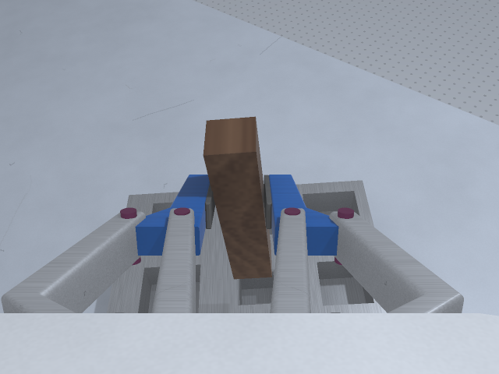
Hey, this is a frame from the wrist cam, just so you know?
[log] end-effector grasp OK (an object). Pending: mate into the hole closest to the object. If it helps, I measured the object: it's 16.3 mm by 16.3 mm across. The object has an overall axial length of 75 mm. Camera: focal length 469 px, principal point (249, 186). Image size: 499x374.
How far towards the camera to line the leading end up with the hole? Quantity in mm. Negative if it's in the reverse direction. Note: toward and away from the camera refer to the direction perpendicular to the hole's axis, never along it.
-7

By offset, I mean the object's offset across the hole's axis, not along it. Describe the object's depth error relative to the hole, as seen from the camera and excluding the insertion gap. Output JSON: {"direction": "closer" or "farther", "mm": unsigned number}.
{"direction": "closer", "mm": 7}

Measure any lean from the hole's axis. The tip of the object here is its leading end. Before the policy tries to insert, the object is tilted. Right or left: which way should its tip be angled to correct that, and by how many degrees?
Left, 2 degrees

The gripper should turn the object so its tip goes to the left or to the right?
So the tip goes to the left.

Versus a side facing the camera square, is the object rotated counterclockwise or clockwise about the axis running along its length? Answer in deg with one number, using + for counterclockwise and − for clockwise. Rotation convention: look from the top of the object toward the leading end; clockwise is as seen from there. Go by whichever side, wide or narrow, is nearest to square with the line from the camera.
-8
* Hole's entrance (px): (256, 286)
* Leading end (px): (252, 261)
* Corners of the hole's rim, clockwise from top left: (239, 272), (273, 270), (275, 301), (239, 303)
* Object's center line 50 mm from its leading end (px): (239, 186)
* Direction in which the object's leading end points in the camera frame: [0.10, 0.66, 0.75]
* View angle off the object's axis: 33°
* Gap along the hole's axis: 35 mm
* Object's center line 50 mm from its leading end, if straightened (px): (244, 186)
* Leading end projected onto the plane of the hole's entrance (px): (257, 299)
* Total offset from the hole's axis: 7 mm
